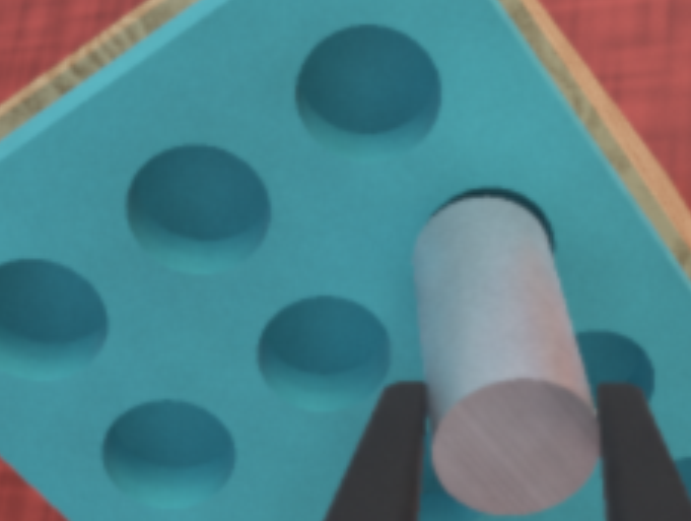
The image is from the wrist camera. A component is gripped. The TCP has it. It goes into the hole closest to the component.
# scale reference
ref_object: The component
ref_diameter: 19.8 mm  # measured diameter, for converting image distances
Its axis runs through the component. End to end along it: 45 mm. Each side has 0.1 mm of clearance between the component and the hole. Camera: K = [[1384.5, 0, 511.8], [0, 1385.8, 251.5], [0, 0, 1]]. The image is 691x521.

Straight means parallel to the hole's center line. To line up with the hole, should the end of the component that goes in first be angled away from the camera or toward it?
away
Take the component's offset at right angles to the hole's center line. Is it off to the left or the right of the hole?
left
